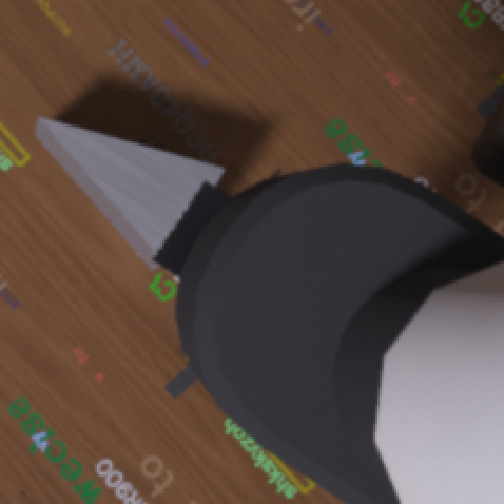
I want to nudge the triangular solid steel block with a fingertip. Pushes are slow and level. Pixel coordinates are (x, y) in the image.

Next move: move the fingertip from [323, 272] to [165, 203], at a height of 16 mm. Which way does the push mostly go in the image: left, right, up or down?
left

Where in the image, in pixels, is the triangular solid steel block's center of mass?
[136, 189]

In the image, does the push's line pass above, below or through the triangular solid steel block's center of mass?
Through it

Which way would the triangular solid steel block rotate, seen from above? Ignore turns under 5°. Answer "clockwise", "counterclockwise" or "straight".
straight
